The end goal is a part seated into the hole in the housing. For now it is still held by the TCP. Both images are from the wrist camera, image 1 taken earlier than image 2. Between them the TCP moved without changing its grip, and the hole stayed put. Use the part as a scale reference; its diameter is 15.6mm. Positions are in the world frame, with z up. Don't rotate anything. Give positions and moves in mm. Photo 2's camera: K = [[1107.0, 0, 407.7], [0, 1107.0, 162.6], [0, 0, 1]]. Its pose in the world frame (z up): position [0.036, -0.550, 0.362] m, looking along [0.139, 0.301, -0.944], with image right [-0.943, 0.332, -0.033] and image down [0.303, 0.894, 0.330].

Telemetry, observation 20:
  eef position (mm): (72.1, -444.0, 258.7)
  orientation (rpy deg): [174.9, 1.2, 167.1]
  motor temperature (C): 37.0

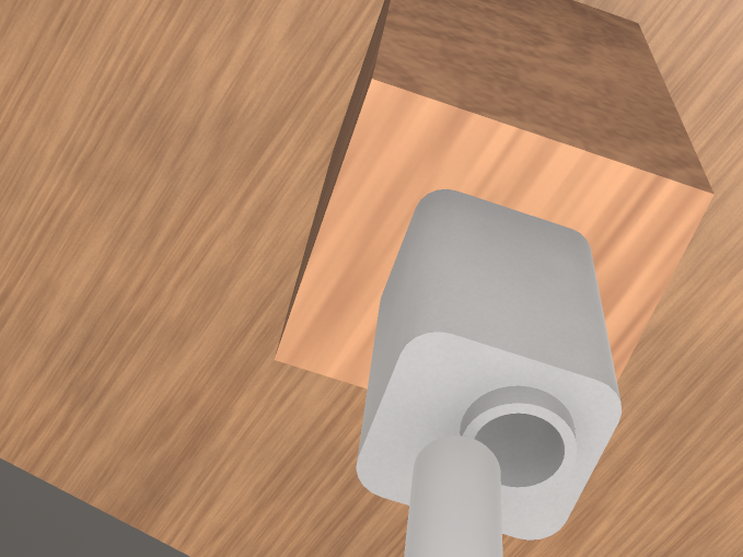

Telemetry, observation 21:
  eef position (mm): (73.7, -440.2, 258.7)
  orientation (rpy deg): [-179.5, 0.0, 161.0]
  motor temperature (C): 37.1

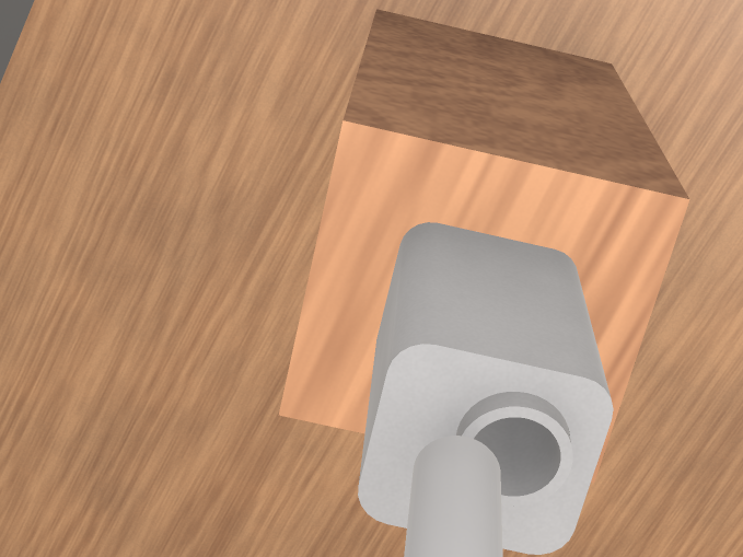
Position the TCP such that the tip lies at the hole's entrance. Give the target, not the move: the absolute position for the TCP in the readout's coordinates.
(63.8, -436.9, 255.5)

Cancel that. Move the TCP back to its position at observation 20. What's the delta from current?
(-1.6, -3.8, 0.0)
